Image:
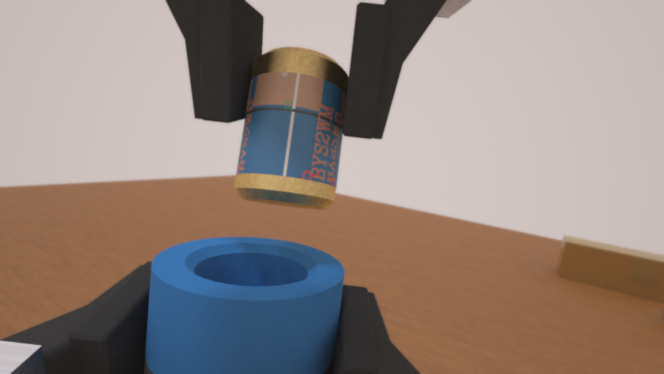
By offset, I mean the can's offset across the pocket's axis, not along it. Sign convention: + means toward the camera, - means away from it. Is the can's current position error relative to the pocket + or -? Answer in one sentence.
The error is -.
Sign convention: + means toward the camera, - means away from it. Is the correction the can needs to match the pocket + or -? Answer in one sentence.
The correction is +.
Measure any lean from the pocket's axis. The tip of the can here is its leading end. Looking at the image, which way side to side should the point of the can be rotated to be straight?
Right
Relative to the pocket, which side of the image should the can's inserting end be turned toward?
Right
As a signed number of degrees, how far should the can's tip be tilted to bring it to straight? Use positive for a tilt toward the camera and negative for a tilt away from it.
-11.4°
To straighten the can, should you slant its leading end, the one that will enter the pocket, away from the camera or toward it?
away
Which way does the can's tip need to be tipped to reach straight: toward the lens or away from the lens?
Away from the lens, by 11.4°.
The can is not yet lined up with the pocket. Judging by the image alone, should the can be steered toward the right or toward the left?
Toward the left
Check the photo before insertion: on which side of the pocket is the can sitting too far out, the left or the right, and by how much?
The right, 5.4 mm
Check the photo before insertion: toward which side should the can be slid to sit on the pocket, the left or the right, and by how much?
The left, 5.4 mm
